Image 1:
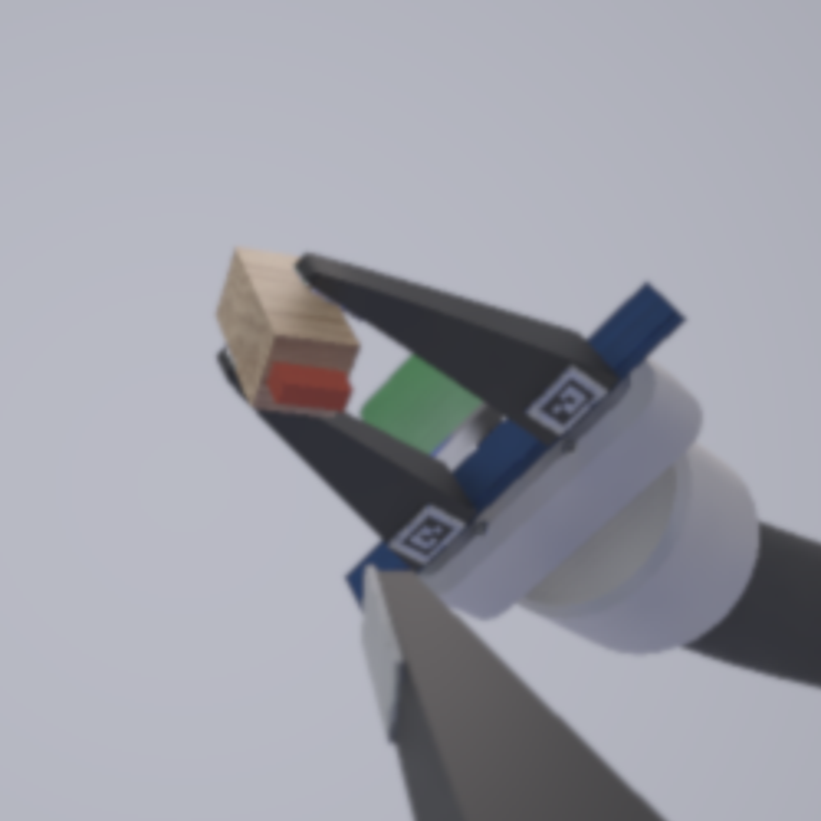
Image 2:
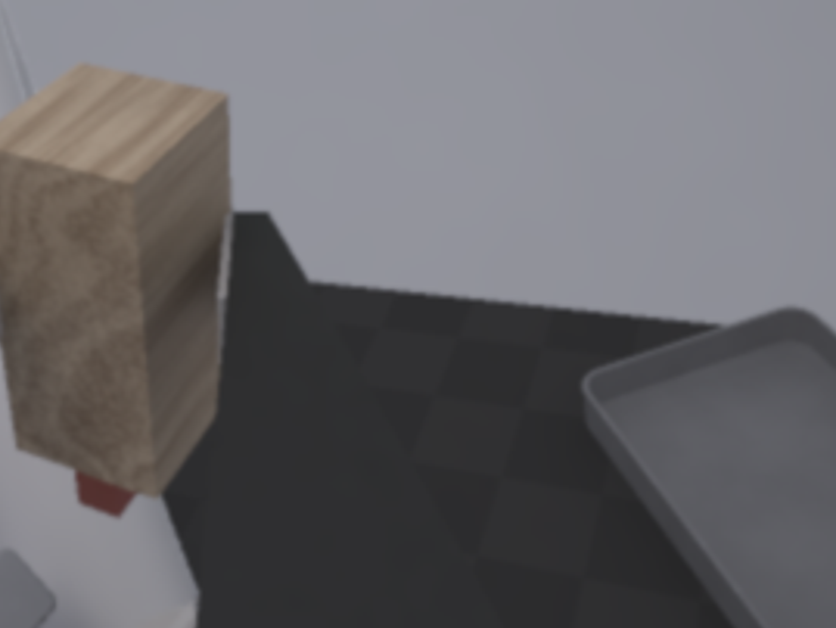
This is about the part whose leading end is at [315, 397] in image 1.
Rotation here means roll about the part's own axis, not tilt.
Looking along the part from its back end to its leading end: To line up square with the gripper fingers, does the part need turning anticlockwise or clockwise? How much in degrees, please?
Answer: 24.2° anticlockwise

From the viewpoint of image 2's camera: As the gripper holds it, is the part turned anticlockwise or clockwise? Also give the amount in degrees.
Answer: 24.2° clockwise

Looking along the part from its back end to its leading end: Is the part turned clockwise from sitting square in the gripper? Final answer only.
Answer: yes

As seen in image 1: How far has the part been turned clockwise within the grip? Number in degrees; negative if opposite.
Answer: -24.2
